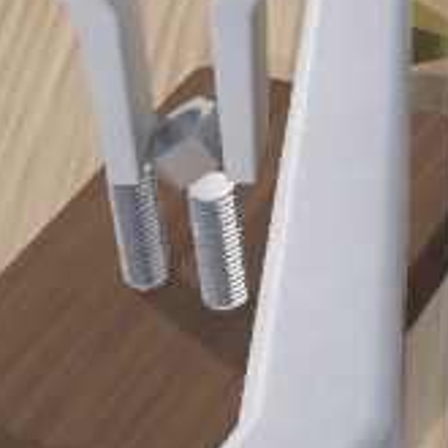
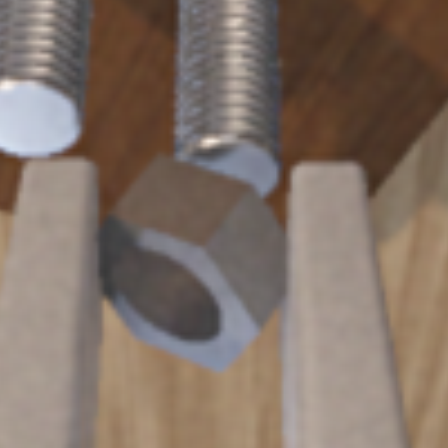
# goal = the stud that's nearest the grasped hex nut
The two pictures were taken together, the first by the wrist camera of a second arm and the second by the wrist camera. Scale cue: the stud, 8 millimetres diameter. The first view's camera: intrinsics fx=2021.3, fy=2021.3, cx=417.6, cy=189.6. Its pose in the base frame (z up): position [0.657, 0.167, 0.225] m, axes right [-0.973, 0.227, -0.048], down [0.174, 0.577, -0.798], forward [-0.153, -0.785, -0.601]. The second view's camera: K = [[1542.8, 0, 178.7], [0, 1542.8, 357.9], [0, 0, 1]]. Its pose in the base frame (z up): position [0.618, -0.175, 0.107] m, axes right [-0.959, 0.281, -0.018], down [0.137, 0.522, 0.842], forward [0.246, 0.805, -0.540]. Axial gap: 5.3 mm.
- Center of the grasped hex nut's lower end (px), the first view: [202, 158]
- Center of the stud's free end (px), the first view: [211, 185]
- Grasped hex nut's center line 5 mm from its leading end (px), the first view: [183, 135]
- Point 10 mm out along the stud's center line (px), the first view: [204, 134]
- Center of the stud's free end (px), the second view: [228, 174]
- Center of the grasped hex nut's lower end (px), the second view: [216, 231]
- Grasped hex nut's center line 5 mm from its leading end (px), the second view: [180, 278]
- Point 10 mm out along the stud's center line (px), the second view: [227, 286]
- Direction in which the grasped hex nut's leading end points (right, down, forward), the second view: [0.52, -0.70, 0.50]
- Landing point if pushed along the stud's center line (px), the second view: [217, 173]
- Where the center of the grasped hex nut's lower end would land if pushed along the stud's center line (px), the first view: [206, 185]
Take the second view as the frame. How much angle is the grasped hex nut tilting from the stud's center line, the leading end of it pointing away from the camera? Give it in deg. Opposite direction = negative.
4
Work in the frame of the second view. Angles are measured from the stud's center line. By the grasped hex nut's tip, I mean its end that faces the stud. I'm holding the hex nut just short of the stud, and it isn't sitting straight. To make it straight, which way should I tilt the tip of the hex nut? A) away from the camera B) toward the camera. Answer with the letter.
B
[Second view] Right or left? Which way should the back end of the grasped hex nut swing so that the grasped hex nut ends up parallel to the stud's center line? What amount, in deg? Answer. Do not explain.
Right, 30 degrees
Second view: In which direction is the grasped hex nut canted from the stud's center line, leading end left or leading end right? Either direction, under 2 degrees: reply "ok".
Right
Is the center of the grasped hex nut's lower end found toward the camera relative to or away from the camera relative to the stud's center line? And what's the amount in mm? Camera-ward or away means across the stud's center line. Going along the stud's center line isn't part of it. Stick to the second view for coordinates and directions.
Toward, 0.1 mm
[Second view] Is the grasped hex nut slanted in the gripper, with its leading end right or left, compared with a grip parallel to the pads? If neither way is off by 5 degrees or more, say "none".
Right
